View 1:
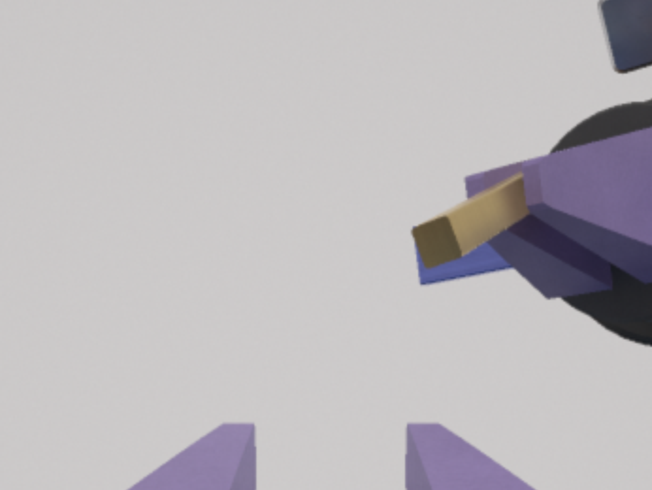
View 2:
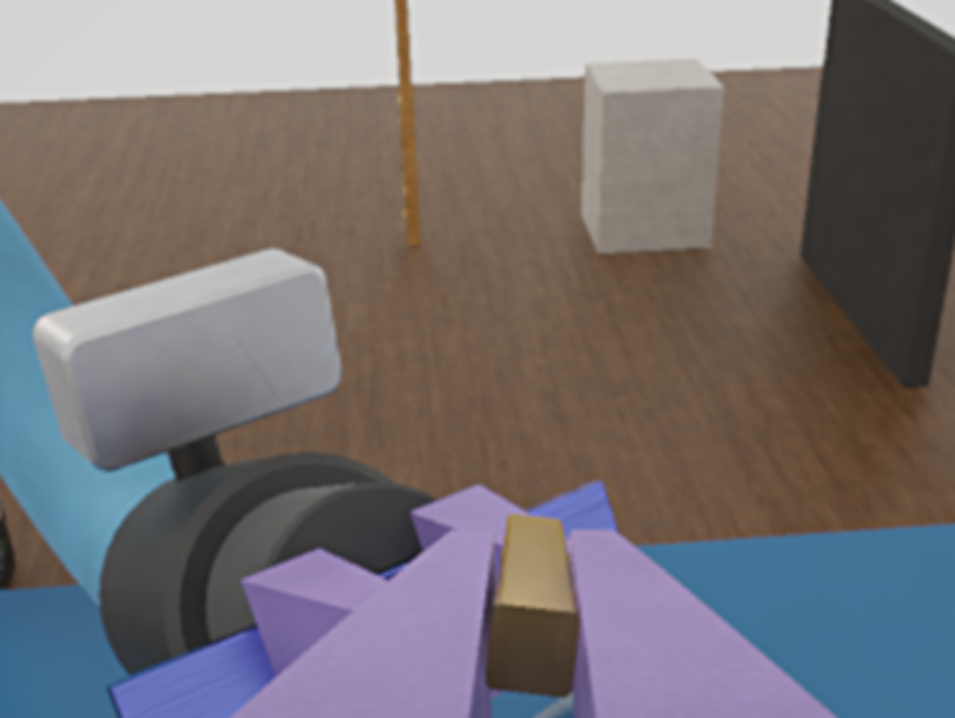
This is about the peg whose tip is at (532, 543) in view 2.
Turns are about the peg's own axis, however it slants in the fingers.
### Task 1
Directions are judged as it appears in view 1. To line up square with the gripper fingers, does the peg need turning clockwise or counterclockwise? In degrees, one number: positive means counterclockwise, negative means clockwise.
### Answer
-7
